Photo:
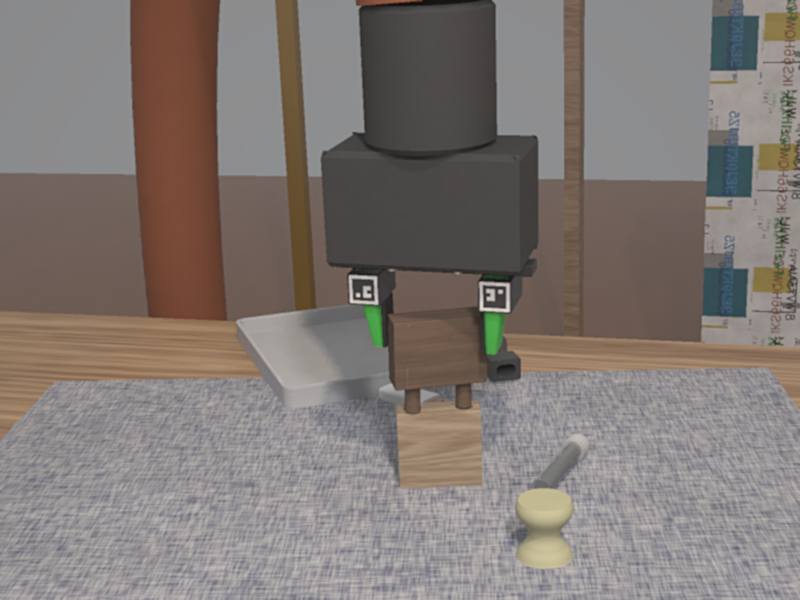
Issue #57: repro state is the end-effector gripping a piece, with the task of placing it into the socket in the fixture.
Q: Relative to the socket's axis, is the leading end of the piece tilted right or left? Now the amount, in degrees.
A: Left, 1 deg
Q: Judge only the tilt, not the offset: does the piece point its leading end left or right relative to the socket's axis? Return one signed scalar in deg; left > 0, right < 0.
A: +1
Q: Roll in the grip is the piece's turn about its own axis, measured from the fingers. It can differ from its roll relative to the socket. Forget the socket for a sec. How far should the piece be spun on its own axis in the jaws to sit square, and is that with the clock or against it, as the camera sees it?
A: 28 degrees with the clock
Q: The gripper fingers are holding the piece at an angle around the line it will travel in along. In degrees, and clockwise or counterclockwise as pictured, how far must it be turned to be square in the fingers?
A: 28 degrees, clockwise
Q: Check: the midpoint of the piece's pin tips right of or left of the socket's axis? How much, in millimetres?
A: 0.0 mm
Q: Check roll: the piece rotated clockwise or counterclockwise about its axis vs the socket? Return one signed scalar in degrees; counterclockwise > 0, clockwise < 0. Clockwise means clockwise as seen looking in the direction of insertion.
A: +11
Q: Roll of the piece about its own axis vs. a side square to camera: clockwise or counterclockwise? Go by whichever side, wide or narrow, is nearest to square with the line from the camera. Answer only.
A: Counterclockwise
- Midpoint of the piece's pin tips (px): [438, 408]
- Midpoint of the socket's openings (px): [438, 407]
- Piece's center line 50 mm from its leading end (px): [436, 320]
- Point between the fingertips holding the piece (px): [437, 346]
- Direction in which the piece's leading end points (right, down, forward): [0.02, 0.95, 0.31]
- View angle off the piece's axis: 67 deg
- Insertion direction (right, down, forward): [0.04, 0.96, 0.28]
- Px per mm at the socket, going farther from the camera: 0.7
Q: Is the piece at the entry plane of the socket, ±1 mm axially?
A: Yes
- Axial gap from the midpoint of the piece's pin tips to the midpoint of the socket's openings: 0.4 mm
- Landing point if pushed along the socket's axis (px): [438, 409]
